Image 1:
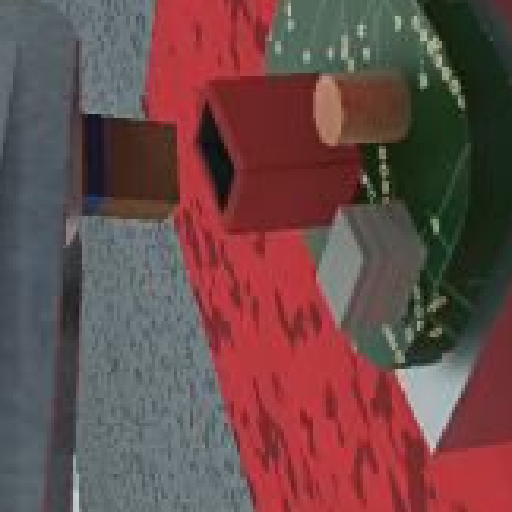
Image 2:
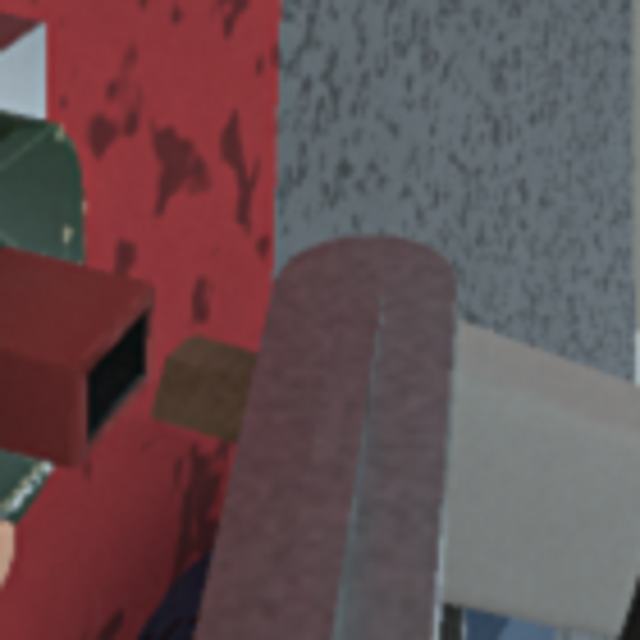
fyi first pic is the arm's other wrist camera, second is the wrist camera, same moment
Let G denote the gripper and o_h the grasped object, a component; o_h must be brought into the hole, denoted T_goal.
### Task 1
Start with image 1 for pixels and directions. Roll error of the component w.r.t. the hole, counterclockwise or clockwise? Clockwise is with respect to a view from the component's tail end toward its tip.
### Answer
clockwise

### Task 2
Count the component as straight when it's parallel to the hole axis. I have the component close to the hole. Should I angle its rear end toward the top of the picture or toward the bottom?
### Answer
Bottom

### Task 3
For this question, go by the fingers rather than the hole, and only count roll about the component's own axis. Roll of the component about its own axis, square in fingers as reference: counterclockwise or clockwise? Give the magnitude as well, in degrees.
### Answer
clockwise, 25.9°

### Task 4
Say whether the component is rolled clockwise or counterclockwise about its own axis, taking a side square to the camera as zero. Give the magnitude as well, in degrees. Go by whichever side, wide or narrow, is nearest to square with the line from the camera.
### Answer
counterclockwise, 25.7°
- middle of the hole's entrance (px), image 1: (214, 156)
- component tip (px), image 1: (171, 172)
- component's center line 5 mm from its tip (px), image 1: (125, 168)
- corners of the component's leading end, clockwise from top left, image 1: (176, 125), (180, 202), (166, 220), (162, 145)
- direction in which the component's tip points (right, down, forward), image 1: [0.96, 0.12, 0.26]
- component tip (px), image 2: (171, 374)
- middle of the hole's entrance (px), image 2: (117, 374)
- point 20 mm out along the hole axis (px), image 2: (359, 437)
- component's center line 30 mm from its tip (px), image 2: (542, 483)
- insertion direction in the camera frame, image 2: [-0.96, -0.23, 0.14]
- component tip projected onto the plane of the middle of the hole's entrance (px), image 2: (116, 360)
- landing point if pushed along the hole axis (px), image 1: (213, 169)

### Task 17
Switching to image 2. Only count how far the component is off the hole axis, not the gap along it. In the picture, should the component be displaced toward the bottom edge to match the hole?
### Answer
Yes

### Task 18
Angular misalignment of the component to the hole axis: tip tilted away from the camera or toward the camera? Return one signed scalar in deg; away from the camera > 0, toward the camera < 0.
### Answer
-9.4

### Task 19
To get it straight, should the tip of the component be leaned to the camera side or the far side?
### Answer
Lean it 9.4° to the far side.
